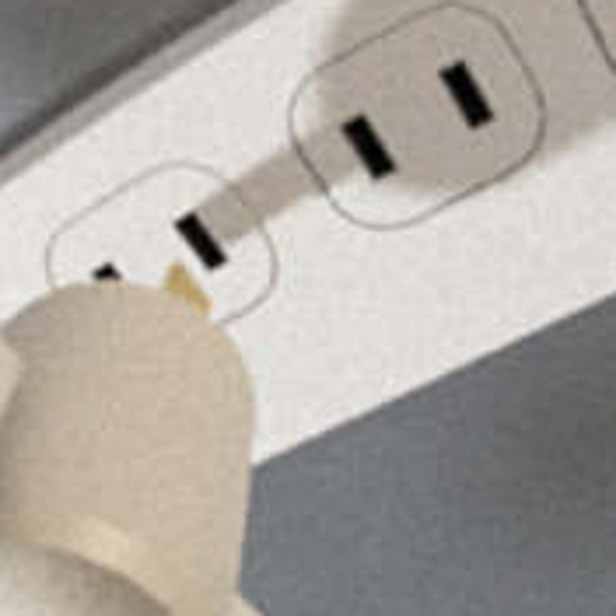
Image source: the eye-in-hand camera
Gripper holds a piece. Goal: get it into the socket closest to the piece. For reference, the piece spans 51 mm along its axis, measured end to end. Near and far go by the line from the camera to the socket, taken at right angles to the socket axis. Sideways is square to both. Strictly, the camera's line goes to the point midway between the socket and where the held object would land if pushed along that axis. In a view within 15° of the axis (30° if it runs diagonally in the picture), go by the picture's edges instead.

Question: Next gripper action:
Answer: It's lined up and straight, so push it straight in.
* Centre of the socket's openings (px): [159, 266]
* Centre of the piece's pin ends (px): [145, 308]
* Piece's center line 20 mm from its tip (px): [111, 411]
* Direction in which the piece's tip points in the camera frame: [0.04, -0.60, 0.80]

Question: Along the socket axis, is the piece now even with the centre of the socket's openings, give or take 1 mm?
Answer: No
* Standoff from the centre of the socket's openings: 10.7 mm
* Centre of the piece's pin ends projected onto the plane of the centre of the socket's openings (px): [160, 265]
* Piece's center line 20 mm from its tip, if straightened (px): [111, 411]
